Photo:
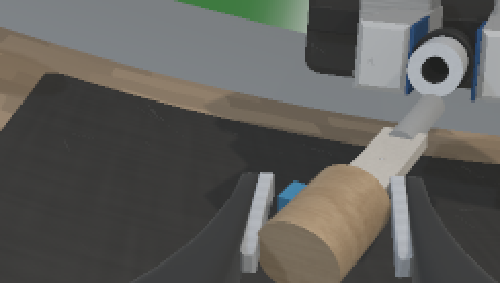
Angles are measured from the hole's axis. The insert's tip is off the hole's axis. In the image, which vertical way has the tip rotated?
Up
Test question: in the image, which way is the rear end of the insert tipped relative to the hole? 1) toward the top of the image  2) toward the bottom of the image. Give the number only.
2
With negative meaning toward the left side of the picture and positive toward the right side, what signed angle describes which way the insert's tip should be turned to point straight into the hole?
-12°
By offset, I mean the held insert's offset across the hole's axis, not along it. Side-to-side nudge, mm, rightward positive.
-2.4 mm
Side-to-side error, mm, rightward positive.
2.4 mm
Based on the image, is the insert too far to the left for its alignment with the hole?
No
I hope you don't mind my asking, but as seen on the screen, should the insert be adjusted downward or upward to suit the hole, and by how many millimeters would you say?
Upward, 3.5 mm
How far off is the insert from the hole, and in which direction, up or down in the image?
3.5 mm down
